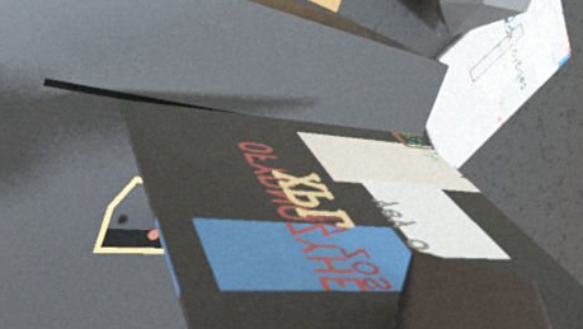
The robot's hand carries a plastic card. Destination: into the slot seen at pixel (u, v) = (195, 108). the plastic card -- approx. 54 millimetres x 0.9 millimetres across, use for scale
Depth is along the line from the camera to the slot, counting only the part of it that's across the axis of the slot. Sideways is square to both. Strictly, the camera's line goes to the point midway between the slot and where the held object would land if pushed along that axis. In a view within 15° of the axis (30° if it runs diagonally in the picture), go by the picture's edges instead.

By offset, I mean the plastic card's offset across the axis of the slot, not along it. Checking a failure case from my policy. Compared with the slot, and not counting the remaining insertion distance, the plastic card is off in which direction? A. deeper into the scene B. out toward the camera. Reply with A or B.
A

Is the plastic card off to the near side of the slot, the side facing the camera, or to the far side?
far
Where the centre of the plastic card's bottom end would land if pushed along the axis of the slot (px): (234, 91)

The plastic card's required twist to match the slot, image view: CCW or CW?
CW

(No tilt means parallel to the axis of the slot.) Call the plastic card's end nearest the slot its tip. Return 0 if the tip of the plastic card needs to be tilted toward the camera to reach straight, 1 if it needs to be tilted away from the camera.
0
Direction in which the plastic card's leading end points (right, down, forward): [-0.45, -0.40, 0.80]
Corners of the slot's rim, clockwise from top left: (51, 79), (305, 125), (302, 131), (49, 87)

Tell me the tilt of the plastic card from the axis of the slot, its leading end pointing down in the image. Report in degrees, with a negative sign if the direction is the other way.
-10
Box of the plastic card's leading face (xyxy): [127, 100, 411, 137]
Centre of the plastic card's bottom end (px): (282, 120)
